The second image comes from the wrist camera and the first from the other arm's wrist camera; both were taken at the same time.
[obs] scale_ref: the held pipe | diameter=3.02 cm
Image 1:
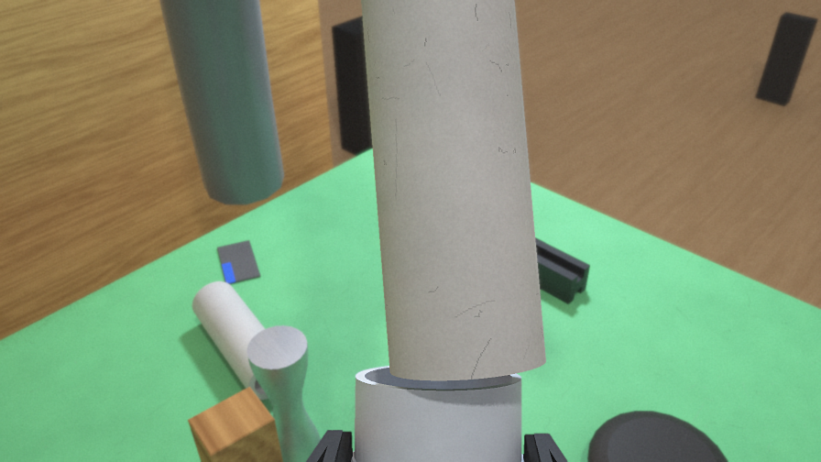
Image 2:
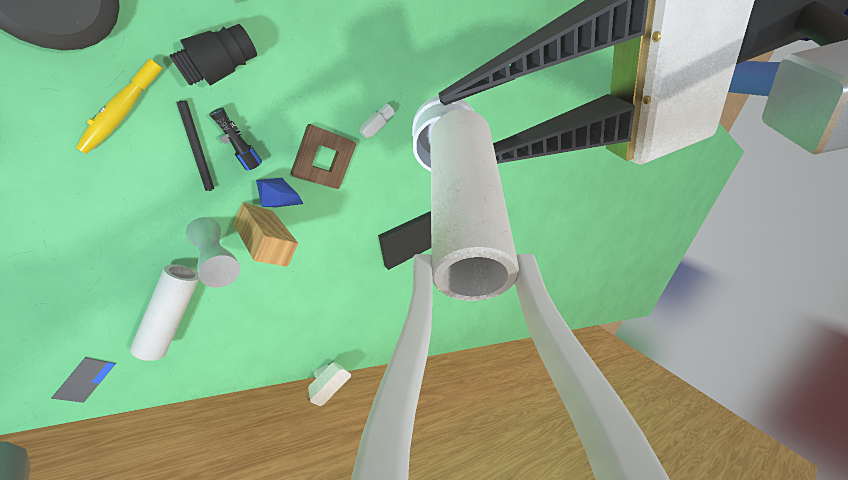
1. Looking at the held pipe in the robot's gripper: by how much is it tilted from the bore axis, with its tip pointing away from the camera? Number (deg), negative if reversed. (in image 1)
+1
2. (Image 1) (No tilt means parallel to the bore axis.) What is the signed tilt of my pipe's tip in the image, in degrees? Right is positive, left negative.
5°
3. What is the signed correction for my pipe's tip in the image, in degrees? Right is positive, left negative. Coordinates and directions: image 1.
-5°
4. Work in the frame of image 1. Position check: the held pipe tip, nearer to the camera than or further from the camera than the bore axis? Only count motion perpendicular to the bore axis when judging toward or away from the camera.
nearer
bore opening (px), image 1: (438, 375)
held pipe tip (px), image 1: (467, 365)
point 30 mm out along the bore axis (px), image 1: (439, 230)
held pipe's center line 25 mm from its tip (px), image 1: (456, 236)
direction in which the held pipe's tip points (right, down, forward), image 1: [0.08, 1.00, -0.04]
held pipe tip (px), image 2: (460, 137)
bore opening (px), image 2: (444, 146)
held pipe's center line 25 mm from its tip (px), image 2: (463, 166)
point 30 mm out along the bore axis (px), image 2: (444, 178)
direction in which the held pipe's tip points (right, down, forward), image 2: [0.01, -0.73, 0.68]
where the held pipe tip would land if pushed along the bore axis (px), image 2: (460, 133)
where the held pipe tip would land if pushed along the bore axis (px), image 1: (467, 383)
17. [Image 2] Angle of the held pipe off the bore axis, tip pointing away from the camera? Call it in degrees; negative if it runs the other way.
-5
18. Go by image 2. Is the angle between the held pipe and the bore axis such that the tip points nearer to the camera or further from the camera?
nearer
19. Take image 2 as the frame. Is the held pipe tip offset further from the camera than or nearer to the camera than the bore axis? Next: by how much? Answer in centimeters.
0.7 cm nearer
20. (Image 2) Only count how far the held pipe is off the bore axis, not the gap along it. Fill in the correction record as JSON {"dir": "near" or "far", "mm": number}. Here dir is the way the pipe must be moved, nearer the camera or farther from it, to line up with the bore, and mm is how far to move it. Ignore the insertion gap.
{"dir": "far", "mm": 7}
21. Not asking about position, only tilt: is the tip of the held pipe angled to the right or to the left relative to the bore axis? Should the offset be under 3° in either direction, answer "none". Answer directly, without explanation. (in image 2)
none
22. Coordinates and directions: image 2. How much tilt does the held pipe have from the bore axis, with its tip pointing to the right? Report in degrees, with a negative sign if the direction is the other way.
-2
